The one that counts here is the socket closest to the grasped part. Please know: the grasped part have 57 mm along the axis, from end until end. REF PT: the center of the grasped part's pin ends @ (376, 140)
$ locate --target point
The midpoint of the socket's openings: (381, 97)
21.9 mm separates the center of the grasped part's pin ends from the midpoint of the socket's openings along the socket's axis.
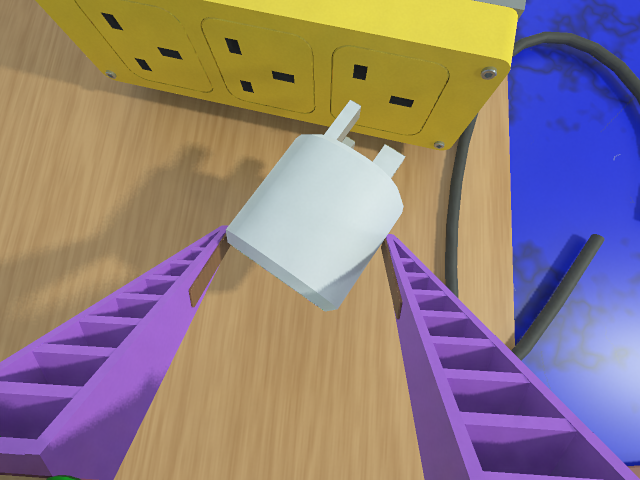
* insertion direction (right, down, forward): [0.24, -0.95, 0.20]
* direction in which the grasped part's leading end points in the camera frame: [0.57, -0.80, 0.17]
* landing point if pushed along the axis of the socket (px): (388, 85)
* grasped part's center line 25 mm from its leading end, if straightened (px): (360, 208)

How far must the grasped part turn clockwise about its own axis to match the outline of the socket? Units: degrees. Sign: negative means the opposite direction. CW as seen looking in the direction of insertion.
1

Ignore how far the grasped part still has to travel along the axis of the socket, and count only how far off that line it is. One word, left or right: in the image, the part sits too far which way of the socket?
right

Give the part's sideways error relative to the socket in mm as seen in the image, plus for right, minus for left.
+2 mm

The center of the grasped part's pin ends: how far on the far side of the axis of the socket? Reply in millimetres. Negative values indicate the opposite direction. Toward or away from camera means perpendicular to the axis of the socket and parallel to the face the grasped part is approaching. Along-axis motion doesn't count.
-7

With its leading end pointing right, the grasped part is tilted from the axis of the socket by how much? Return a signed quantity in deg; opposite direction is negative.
21
